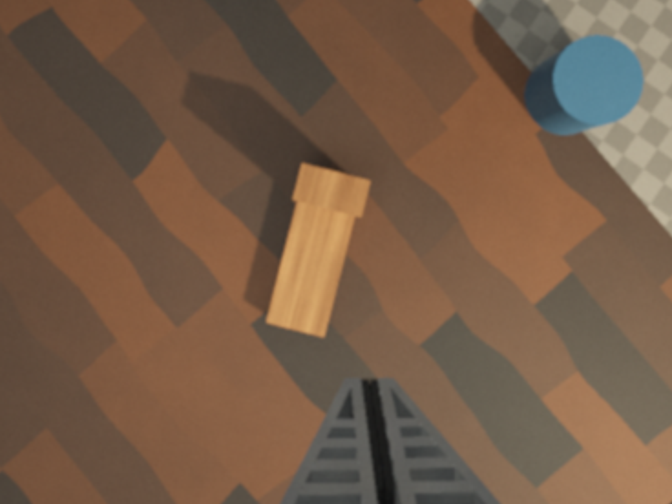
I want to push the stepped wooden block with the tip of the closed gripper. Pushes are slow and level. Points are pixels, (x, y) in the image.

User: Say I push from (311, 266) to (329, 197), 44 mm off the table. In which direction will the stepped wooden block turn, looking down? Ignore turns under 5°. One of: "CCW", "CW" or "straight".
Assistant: straight
